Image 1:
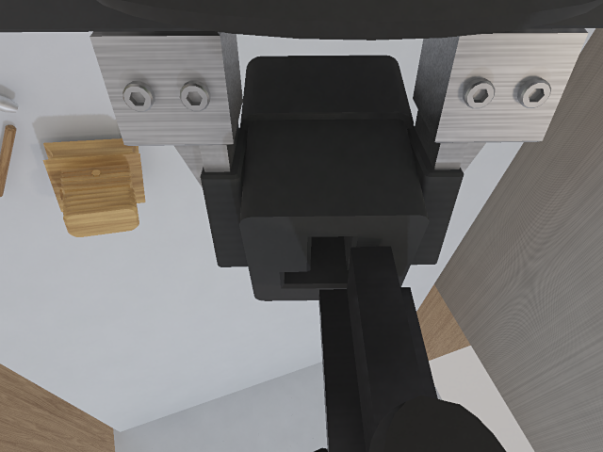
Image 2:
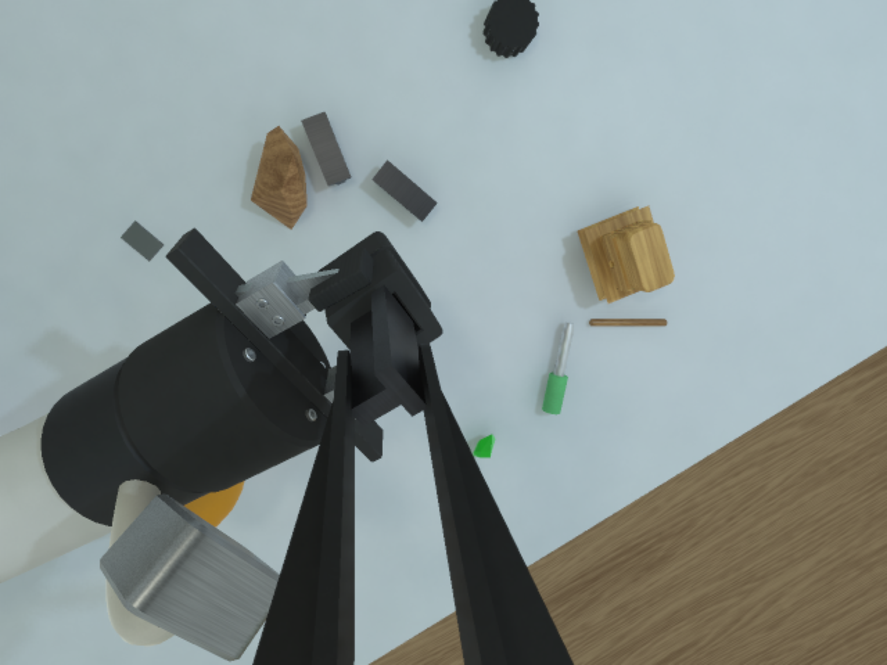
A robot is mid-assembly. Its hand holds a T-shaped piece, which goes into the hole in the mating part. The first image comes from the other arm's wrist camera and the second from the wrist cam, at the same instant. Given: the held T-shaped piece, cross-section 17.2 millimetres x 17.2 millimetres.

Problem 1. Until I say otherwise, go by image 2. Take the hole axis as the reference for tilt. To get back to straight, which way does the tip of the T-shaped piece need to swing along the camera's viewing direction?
Away from the camera
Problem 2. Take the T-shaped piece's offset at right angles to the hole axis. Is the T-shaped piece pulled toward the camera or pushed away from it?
pulled
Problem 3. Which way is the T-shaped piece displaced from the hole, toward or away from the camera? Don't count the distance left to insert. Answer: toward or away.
toward
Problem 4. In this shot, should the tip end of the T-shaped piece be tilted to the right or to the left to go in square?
It should be tilted to the left.
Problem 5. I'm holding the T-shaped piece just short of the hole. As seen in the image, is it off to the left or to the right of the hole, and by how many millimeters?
To the left, 1.8 mm
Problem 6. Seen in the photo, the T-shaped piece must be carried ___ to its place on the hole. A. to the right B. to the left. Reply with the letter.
A
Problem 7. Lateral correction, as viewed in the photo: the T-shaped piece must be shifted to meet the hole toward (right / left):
Right
